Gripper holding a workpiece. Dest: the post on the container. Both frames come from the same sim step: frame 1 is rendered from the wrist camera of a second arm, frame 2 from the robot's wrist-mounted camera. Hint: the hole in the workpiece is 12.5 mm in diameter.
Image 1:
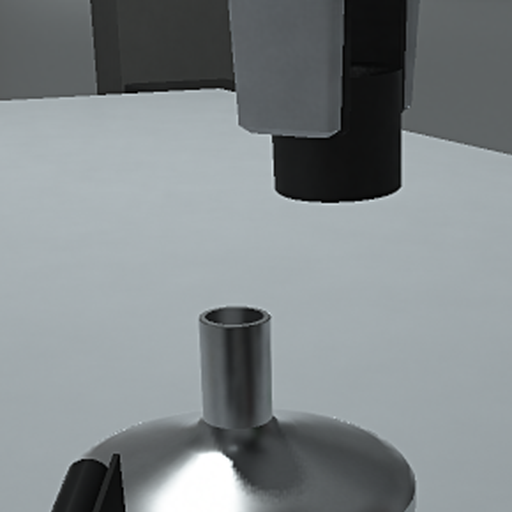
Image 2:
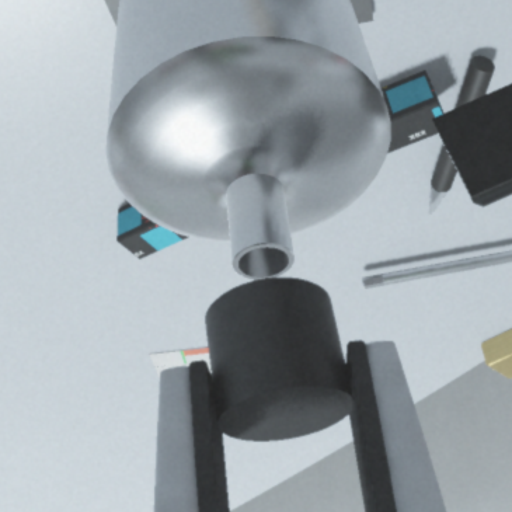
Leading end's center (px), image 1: (338, 188)
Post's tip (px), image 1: (234, 316)
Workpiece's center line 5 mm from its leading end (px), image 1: (337, 150)
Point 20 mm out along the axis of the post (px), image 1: (230, 178)
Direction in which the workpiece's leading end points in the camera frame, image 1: [0.03, 0.89, 0.45]
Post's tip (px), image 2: (263, 262)
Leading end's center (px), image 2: (268, 311)
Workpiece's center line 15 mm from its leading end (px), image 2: (286, 414)
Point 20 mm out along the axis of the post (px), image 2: (276, 366)
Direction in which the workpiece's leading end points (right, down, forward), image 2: [-0.16, -0.87, 0.48]
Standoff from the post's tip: 0.020 m
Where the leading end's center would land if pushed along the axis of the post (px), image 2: (254, 200)
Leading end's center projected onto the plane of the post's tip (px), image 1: (337, 329)

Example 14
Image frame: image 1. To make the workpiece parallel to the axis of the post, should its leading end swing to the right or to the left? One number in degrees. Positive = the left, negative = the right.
2

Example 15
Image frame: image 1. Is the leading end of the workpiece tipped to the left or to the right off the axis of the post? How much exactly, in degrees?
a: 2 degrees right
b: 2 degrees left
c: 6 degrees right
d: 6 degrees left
a

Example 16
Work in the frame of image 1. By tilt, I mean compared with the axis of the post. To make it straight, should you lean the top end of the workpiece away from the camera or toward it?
away

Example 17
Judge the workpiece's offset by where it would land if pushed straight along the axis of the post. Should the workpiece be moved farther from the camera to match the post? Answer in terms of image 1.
Yes
